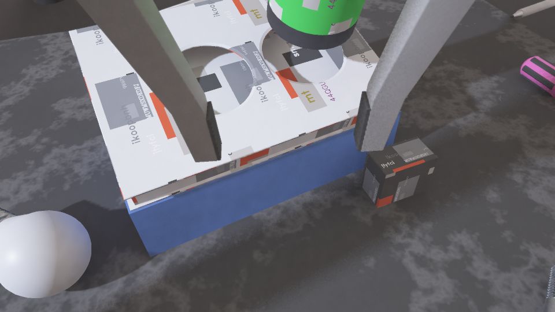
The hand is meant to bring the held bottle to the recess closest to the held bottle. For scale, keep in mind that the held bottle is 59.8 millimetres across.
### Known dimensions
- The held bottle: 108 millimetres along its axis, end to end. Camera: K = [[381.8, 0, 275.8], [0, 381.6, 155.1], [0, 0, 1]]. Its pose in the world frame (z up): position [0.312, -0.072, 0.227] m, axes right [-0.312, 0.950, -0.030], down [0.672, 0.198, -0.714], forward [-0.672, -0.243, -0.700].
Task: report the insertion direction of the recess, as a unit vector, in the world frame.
[-0.22, -0.22, -0.95]
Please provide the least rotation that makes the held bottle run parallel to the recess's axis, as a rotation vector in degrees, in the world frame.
[0, 0, 0]
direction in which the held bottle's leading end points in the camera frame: [-0.11, 0.48, 0.87]
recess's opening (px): [303, 50]
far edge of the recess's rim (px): [310, 22]
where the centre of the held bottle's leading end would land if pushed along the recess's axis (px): [303, 49]
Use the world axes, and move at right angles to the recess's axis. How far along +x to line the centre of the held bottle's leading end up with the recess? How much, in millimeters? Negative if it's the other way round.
0.6
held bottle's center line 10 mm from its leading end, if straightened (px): [313, 6]
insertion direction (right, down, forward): [-0.11, 0.48, 0.87]
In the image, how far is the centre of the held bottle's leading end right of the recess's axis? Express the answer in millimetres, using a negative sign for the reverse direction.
-0.2
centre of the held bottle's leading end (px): [310, 19]
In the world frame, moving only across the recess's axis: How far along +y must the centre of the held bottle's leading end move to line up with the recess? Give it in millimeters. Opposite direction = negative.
0.3
